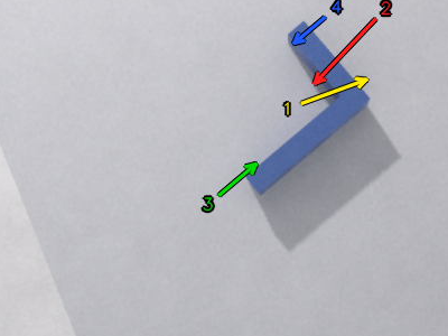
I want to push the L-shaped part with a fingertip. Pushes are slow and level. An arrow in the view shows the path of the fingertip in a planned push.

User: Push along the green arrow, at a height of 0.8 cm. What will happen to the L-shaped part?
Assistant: It slides along with almost no turn.
